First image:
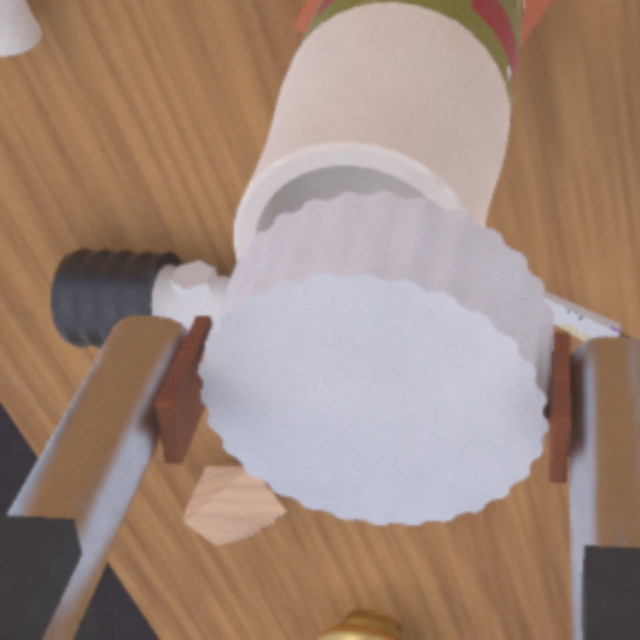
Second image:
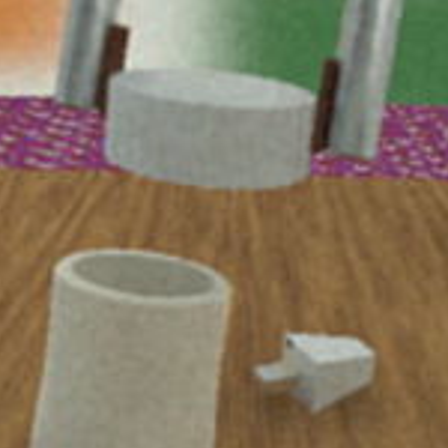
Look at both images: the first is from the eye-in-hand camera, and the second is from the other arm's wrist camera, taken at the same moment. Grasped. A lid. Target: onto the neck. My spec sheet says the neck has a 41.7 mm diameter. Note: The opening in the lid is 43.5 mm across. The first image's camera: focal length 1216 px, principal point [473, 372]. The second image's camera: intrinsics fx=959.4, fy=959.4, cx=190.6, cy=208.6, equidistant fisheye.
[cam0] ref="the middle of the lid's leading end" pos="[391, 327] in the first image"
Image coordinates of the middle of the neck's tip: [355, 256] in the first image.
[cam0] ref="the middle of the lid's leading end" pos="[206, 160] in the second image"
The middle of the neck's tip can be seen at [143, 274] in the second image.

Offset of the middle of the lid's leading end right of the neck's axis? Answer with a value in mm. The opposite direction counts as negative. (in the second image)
11.0
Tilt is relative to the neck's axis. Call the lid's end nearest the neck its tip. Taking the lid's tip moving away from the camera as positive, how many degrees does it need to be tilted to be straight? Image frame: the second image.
-4.8°
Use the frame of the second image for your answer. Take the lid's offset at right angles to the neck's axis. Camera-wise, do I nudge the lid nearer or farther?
nearer
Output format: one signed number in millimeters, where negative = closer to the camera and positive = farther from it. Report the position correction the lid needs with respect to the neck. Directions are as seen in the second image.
-4.3
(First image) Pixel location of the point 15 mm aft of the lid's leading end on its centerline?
[375, 398]
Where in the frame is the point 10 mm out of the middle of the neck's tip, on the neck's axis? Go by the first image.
[346, 289]
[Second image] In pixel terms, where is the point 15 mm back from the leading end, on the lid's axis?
[212, 97]
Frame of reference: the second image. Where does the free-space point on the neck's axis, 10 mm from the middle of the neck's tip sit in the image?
[149, 233]
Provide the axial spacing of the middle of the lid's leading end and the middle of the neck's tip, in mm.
28.2 mm
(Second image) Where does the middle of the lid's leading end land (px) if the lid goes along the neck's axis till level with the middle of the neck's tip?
[190, 275]
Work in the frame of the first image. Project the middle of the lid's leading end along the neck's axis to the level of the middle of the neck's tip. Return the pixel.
[414, 226]
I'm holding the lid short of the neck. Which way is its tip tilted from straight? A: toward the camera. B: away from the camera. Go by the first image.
A
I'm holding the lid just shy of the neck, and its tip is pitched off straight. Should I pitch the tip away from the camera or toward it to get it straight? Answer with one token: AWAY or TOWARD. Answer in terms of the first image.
AWAY
